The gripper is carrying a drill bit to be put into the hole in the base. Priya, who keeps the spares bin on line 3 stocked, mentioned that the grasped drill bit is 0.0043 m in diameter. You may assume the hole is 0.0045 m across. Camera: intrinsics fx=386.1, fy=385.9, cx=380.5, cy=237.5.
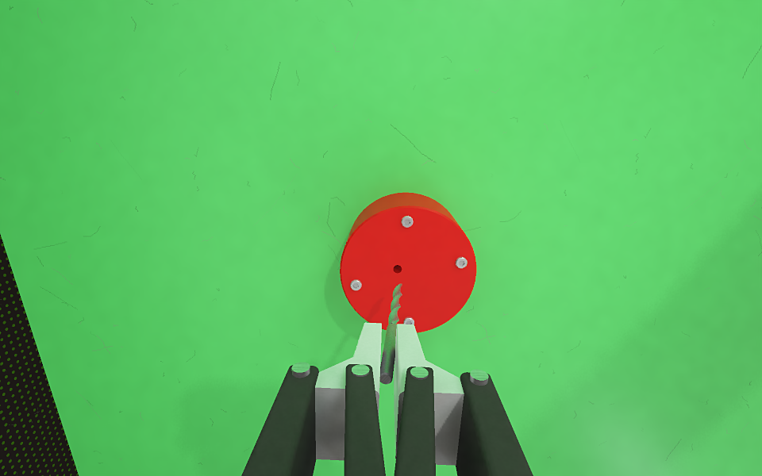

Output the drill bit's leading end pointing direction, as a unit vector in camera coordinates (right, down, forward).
[0.10, -0.31, 0.94]

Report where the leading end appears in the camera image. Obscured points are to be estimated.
[398, 286]

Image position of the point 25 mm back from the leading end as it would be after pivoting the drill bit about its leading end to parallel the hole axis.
[400, 311]

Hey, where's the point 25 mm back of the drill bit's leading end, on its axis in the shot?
[394, 313]

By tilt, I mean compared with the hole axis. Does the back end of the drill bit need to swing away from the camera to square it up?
No

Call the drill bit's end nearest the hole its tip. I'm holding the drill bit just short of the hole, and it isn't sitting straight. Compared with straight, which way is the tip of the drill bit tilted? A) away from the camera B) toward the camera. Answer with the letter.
B

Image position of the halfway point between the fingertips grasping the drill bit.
[387, 353]

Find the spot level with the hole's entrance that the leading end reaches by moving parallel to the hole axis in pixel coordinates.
[397, 269]

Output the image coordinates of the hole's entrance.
[397, 269]
